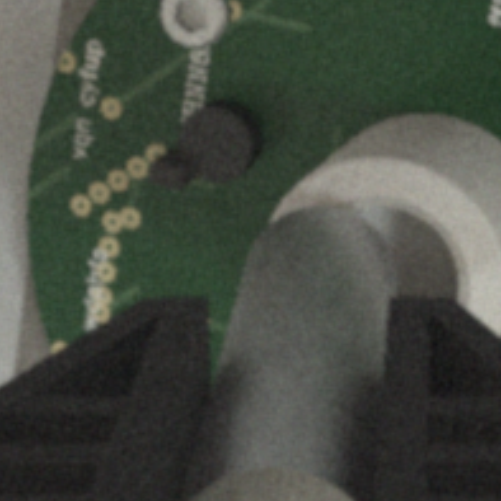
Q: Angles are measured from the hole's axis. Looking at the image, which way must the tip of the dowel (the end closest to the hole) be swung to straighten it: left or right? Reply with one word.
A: right
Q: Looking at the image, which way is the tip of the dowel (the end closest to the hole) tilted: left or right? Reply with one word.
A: left
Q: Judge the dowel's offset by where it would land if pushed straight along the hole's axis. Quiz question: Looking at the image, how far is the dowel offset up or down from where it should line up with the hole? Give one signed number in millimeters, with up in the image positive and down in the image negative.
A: +1.0 mm
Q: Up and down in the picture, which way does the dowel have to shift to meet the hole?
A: Down
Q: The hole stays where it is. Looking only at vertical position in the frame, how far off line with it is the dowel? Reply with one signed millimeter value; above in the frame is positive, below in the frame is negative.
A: +1.0 mm
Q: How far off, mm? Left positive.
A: 4.4 mm
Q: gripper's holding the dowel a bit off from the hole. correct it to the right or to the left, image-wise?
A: to the right
